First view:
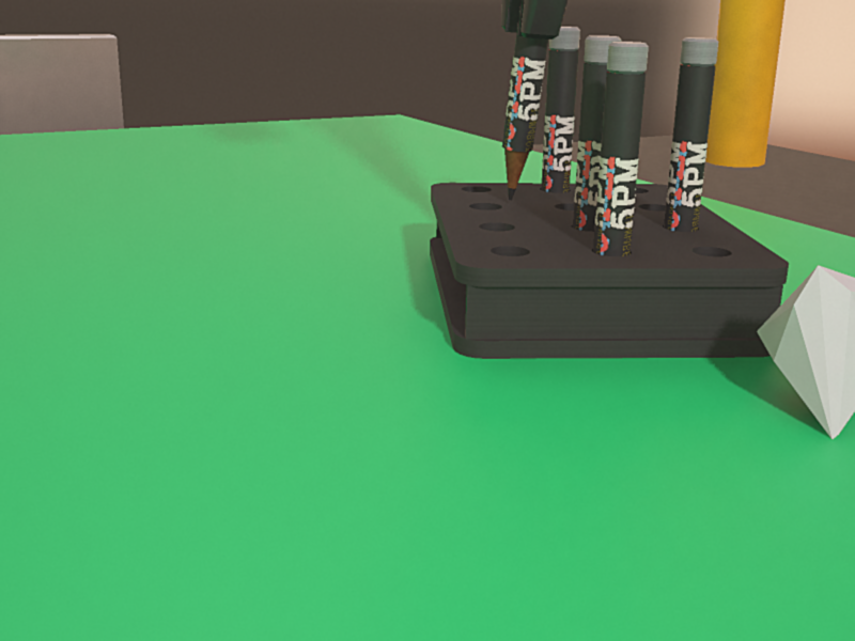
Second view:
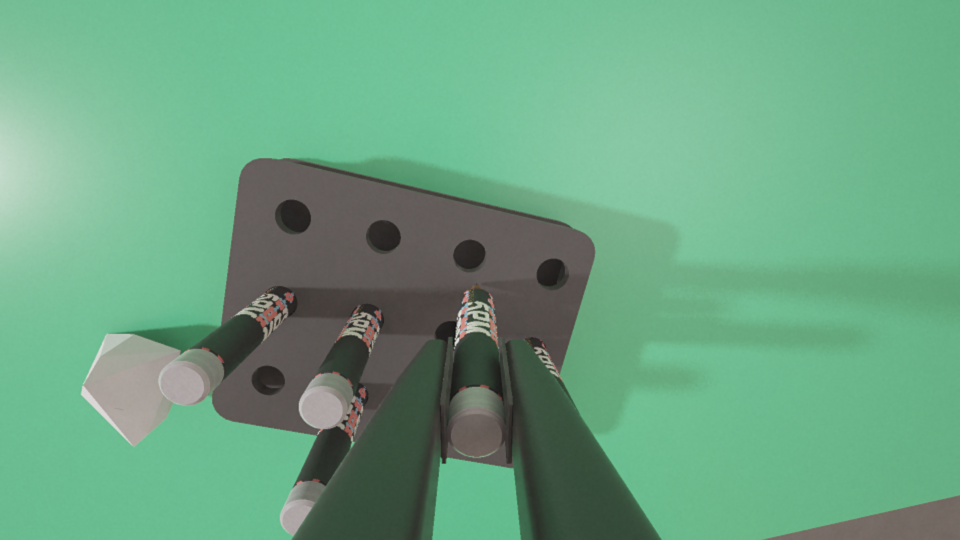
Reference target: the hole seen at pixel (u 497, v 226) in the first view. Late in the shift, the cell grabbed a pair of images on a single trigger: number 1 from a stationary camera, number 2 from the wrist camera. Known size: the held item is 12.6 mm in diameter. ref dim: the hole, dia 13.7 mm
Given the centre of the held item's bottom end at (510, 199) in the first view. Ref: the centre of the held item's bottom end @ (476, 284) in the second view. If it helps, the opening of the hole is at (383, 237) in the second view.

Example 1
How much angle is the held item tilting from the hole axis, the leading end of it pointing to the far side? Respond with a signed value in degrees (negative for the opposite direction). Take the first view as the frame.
2
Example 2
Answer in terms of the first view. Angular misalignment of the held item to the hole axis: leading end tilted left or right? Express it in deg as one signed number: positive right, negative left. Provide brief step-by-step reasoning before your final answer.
Leading end at (510, 199)
50 mm back along its center line: (526, 77)
If it were straight, that would be at (516, 76)
The difference has a component of 10.9 px right
At about 2.52 px/mm, that's 10.9 / 2.52 = 4.3 mm
Its back end leans asin(4.3 / 50) = 5° that way, so its leading end points left
=> -5
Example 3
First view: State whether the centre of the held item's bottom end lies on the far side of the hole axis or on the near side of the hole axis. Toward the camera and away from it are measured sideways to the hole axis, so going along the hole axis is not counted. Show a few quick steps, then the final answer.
The first view: leading end at (510, 199), hole at (497, 226)
The second view: leading end at (476, 284), hole at (383, 237)
Let g be the gap along the axis, d the offset away from the first view's camera, and s the offset to the right in the first view
s ≈ 4.7 mm
In the first view it looks 11.3 mm out along the axis: 0.97 g + 0.23 d = 11.3
In the second view it looks 40.8 mm across the axis (right is positive): 0.95 d + 0.32 s = 40.8
Solving: g = 1.8 mm, d = 41.4 mm
=> Far side
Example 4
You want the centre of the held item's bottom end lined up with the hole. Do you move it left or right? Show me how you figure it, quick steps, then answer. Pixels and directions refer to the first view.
Leading end at (510, 199), hole at (497, 226)
Gap along the axis ≈ 1.7 mm
Pushed straight in, it lands at (510, 203)
Its miss has a component of 11.9 px right
Scale that way ≈ 2.53 px/mm
Offset = 11.9 / 2.53 = 4.7 mm
=> Left
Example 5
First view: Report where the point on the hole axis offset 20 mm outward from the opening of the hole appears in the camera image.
(499, 174)
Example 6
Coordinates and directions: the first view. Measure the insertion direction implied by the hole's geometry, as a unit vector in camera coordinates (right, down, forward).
[-0.02, 0.95, 0.33]
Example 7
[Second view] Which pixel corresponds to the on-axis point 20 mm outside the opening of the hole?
(375, 246)
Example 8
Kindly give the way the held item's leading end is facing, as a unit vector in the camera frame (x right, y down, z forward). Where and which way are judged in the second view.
[0.00, -0.29, 0.96]
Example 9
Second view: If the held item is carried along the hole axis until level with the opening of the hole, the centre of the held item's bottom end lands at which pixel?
(476, 283)
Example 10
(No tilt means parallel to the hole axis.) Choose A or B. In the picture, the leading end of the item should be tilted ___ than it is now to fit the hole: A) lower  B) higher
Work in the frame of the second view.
A
